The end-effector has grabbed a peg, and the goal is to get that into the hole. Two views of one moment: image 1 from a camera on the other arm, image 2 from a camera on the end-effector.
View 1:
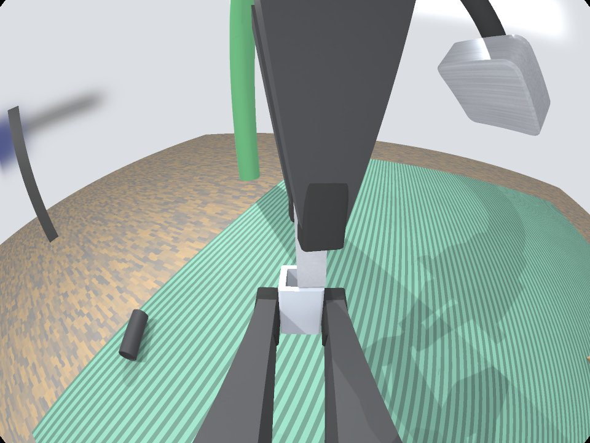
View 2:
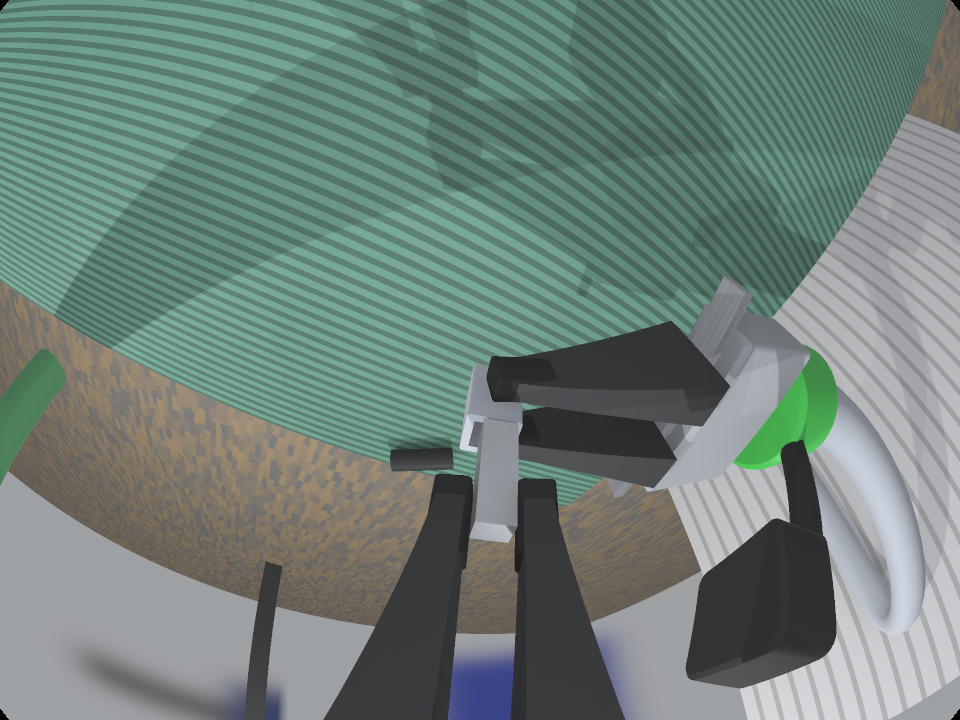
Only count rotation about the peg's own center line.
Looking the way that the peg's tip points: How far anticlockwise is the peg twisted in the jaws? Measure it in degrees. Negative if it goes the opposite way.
-10

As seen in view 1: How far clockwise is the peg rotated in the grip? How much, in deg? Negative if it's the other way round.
10
